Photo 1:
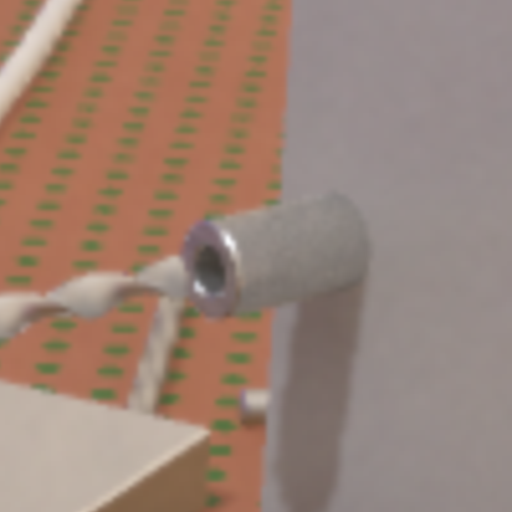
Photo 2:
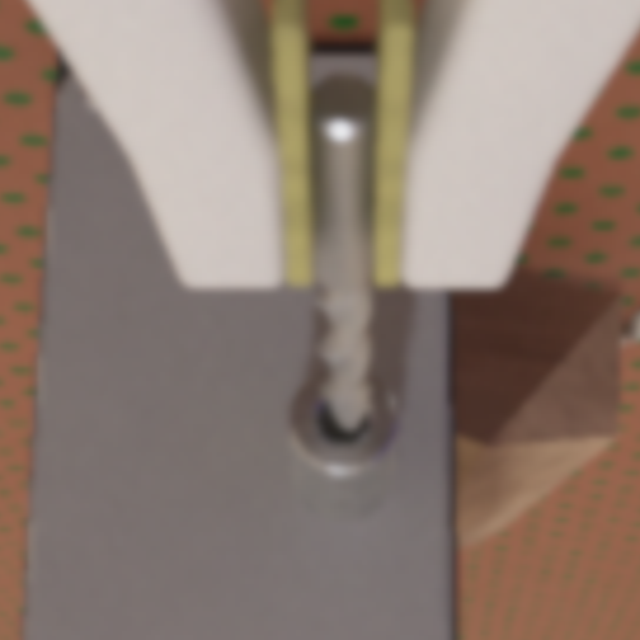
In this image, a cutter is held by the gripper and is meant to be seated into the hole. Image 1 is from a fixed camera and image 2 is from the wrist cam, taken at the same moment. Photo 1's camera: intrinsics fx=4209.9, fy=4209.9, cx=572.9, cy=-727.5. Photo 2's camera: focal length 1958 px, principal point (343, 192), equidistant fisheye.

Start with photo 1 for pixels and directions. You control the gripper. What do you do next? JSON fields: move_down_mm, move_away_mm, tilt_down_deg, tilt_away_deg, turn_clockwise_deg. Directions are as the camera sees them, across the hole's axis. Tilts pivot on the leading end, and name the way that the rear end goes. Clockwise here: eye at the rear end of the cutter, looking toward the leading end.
{"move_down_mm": 0.1, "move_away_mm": 0.0, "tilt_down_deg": 0, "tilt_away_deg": 0, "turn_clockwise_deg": 0}
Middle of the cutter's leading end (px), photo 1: (180, 276)
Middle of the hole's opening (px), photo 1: (208, 271)
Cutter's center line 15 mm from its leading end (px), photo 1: (68, 302)
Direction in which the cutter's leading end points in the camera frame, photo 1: [0.73, -0.02, 0.69]
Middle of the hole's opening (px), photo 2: (343, 418)
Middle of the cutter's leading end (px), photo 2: (343, 407)
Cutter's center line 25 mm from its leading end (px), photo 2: (343, 312)
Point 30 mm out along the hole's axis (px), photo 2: (343, 306)
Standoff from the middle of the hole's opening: 4 mm
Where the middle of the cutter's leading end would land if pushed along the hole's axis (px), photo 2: (343, 419)
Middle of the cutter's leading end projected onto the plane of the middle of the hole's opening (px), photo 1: (208, 270)
